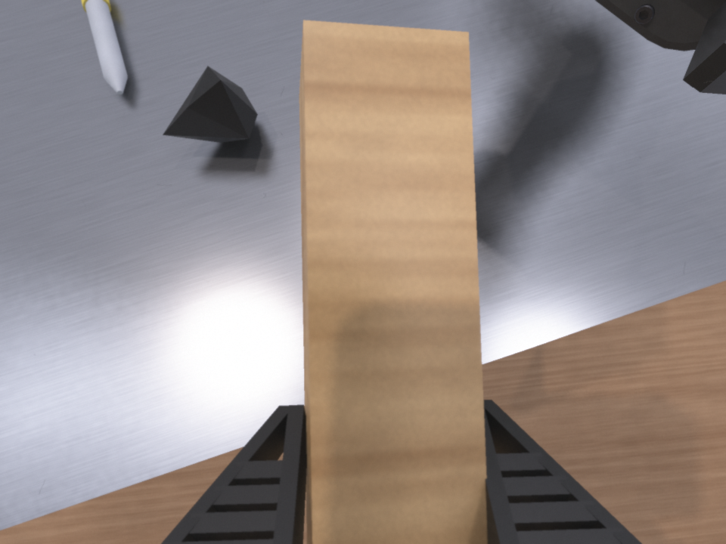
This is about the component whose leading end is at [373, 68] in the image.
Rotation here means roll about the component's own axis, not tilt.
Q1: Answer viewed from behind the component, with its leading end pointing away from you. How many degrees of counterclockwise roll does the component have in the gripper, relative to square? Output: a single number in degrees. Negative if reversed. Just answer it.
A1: -9
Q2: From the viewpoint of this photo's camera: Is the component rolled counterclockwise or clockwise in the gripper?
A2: clockwise
